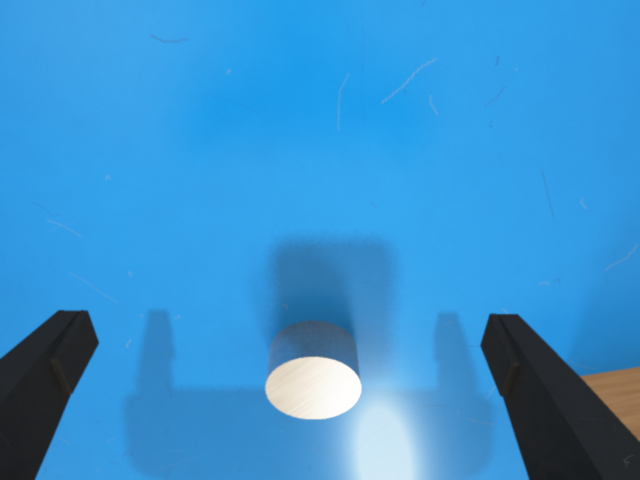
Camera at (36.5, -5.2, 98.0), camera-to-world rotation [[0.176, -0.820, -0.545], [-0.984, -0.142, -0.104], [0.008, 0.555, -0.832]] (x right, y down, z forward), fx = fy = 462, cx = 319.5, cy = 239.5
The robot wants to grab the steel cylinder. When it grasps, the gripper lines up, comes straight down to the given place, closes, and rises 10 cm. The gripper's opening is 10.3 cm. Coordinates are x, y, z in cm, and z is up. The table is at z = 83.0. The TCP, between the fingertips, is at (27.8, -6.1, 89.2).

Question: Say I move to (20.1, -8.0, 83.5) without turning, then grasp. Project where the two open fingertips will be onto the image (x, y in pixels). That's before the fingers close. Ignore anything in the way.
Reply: (202, 364) and (425, 365)

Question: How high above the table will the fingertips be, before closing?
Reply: 0.5 cm

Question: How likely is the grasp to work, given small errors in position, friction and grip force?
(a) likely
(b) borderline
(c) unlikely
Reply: a

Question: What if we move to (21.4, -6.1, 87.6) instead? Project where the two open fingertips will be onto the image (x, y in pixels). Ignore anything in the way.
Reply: (127, 420) and (407, 421)

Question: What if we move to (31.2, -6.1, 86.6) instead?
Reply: (120, 167) and (502, 172)

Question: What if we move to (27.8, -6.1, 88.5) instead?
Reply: (104, 308) and (476, 311)
